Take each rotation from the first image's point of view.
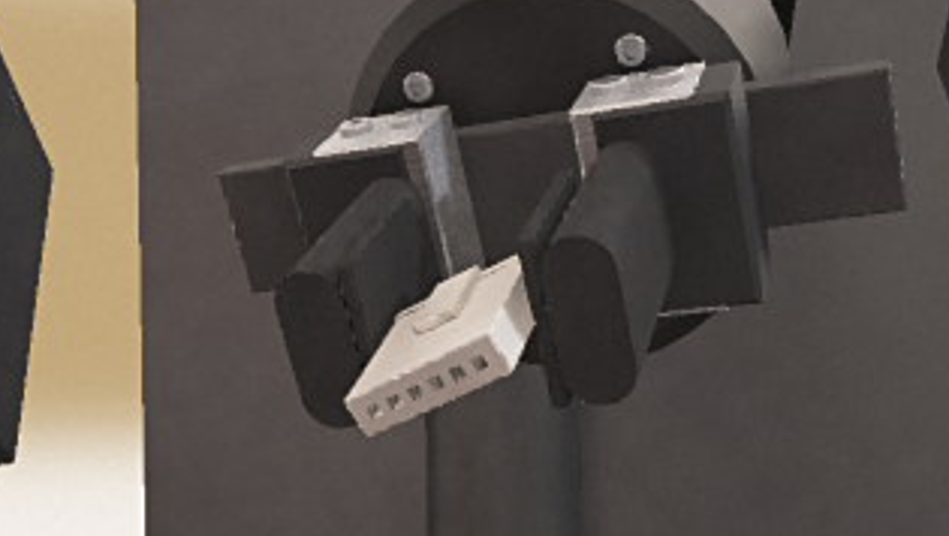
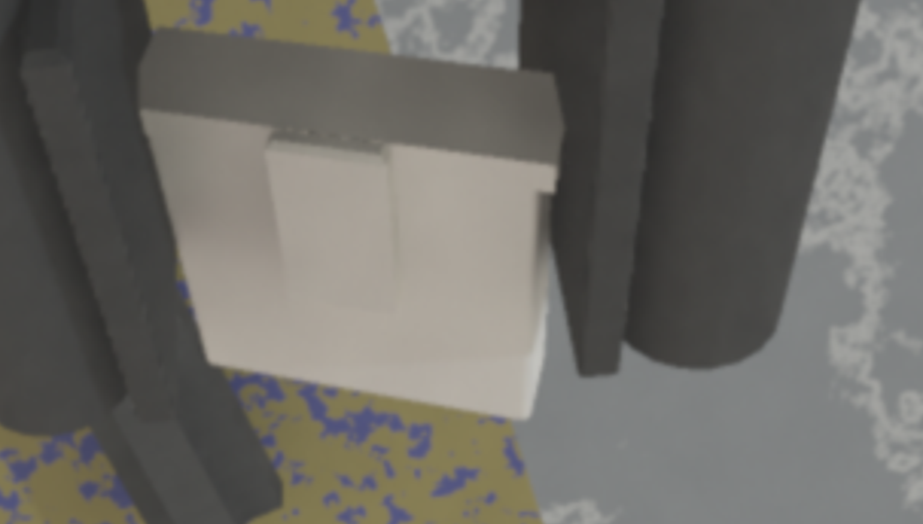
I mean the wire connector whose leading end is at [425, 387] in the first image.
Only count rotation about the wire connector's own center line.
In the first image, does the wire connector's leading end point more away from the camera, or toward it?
Toward
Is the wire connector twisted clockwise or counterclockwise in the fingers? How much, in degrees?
Counterclockwise, 19°
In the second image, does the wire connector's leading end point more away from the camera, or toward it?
Away
